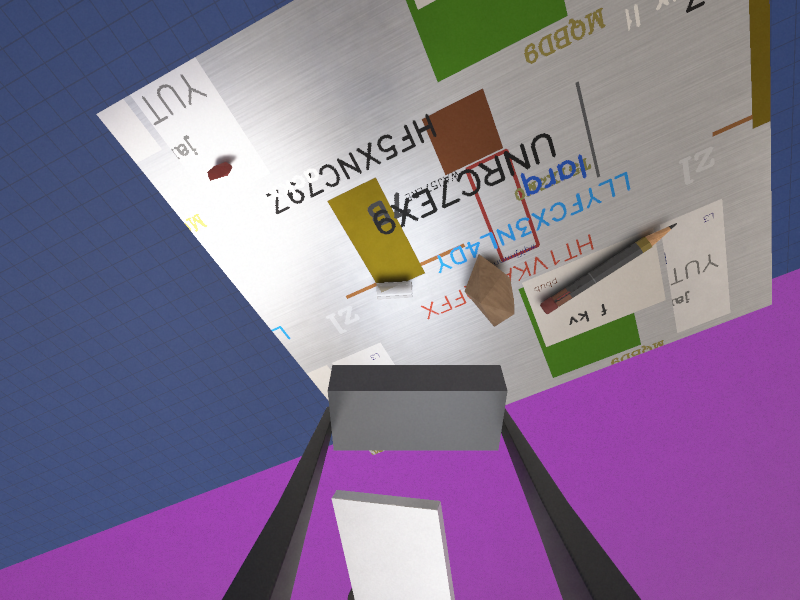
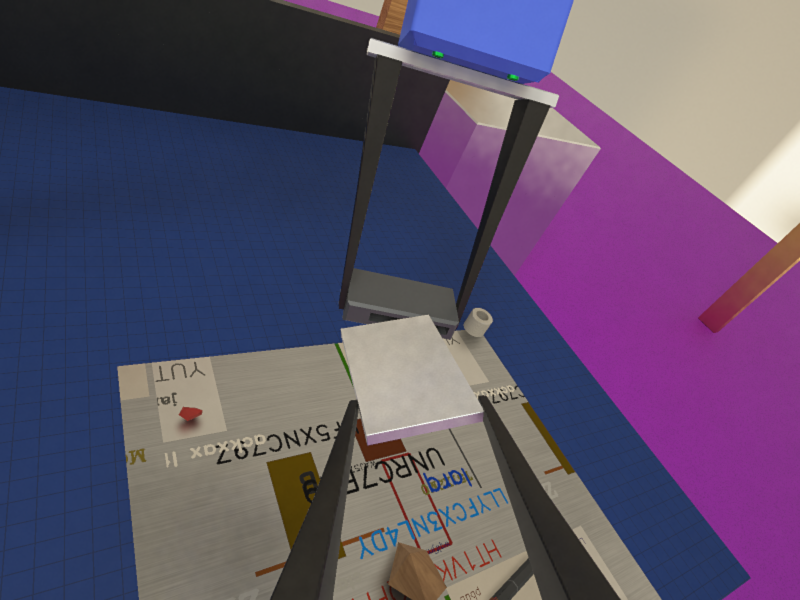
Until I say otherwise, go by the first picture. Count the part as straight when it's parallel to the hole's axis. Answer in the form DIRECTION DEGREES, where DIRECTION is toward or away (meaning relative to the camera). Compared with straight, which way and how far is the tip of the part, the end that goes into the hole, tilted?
away 13

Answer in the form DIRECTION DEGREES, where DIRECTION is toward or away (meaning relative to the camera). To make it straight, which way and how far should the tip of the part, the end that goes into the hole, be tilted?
toward 13

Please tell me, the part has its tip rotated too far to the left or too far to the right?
Too far to the left.

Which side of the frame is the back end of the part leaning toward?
Right

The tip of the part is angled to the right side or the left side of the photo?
It is angled to the left side.

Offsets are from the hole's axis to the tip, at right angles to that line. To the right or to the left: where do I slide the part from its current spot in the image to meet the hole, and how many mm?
To the right, 16 mm

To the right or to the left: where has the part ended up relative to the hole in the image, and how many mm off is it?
To the left, 16 mm

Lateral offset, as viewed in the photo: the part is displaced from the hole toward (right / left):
Left

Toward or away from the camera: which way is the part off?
Toward the camera

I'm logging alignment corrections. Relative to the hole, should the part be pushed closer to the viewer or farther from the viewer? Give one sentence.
It should be pushed farther from the viewer.

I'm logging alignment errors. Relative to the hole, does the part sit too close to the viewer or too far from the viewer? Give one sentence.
It sits too close to the viewer.
